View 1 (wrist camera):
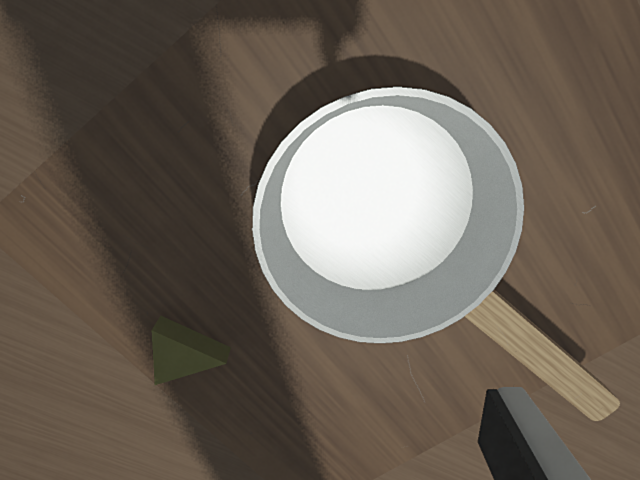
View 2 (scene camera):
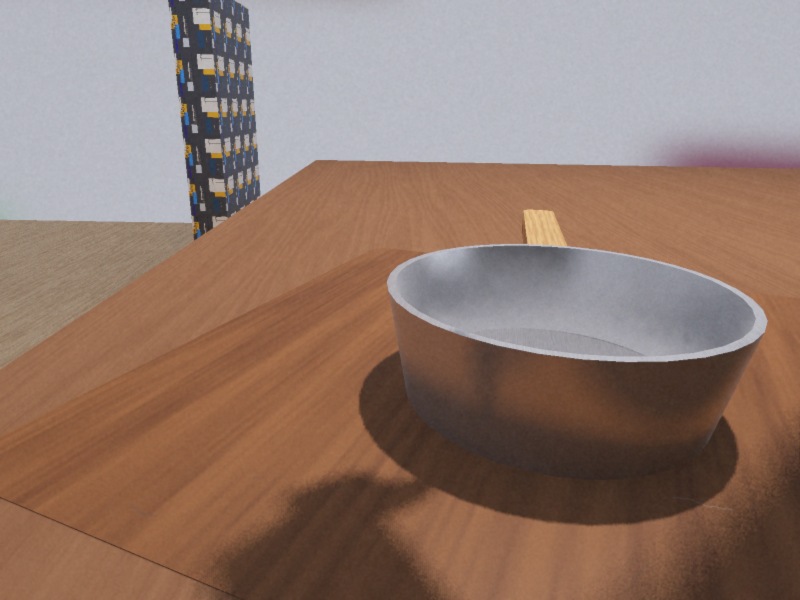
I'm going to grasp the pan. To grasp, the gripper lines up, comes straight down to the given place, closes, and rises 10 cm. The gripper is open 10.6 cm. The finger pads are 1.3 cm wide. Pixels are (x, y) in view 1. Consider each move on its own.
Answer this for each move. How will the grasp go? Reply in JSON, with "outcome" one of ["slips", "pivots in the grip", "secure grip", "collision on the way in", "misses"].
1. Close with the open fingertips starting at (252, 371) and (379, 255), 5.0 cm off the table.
{"outcome": "misses"}
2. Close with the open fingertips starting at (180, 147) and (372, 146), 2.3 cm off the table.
{"outcome": "pivots in the grip"}
